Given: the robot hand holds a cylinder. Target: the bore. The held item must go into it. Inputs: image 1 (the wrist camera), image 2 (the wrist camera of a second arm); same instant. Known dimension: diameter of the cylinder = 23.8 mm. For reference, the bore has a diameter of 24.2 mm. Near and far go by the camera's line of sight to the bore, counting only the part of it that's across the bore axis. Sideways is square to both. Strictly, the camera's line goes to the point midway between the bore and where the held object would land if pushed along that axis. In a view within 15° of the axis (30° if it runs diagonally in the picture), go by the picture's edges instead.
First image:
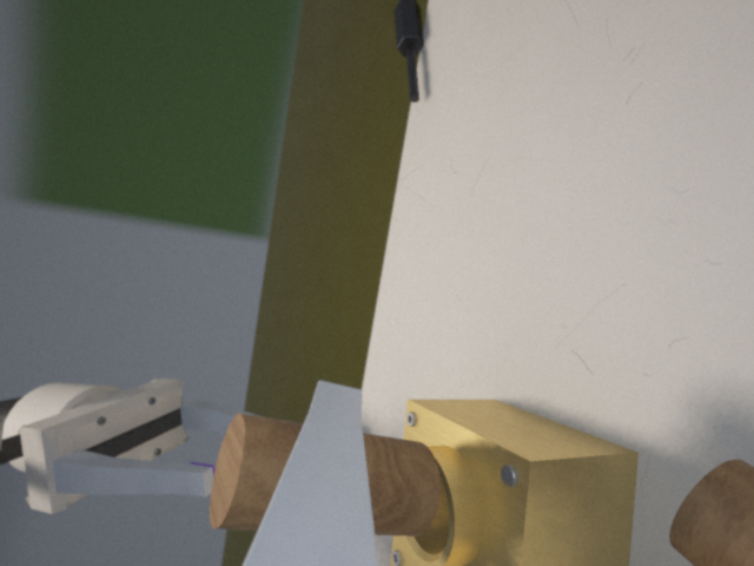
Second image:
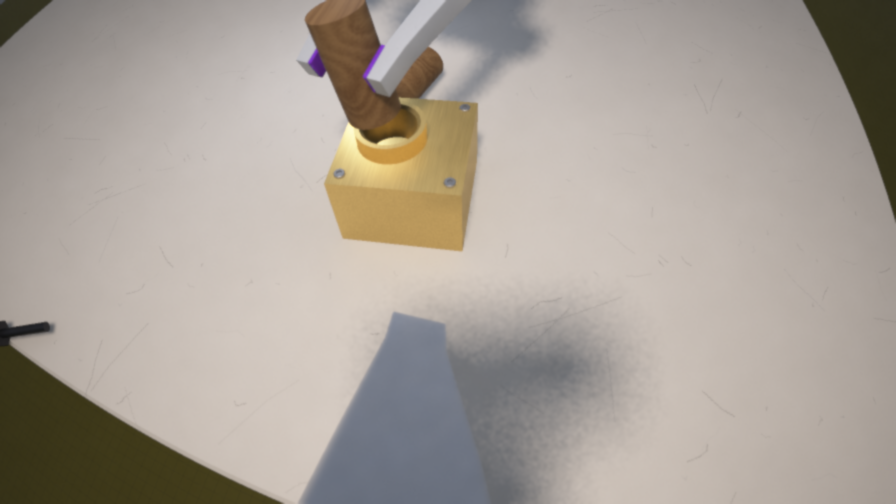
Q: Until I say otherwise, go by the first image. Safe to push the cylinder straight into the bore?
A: Not yet. Swing the cylinder's back end 8 degrees toward the bottom of the picture and 6 degrees to the far side, pivoting on its tip. Move the cylinder 5 mm toward the bottom of the picture and 5 mm to the far side. Then push it straight in.
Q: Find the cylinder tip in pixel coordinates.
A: [413, 486]
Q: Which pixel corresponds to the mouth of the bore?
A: [421, 505]
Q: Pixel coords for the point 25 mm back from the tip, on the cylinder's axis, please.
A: [331, 478]
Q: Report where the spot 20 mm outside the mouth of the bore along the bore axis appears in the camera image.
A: [357, 514]
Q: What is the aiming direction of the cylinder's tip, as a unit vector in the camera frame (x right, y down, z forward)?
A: [0.86, 0.28, 0.43]
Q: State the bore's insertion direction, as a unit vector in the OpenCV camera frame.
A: [0.90, 0.11, 0.43]
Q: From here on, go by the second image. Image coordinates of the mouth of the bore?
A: [389, 123]
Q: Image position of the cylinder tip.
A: [374, 111]
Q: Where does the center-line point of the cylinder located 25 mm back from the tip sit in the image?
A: [355, 64]
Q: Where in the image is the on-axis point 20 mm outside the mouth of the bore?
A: [383, 86]
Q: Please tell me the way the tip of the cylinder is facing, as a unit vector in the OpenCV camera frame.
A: [0.20, 0.58, 0.79]
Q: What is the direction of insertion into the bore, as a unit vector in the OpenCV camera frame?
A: [0.03, 0.55, 0.83]
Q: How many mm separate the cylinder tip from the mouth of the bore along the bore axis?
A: 5 mm
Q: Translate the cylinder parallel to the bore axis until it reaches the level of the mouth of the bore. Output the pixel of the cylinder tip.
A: [375, 119]
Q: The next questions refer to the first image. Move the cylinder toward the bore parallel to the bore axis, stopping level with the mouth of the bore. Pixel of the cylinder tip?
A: [427, 485]
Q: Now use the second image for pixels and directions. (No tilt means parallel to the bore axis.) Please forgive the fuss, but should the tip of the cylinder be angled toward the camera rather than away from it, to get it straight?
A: No
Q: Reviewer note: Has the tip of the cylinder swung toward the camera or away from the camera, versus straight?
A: The tip has swung 5° toward the camera.
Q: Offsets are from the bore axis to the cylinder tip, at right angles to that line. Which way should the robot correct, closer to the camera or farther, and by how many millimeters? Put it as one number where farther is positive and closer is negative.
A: -4 mm
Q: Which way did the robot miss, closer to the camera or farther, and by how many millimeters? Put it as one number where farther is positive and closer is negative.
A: +4 mm
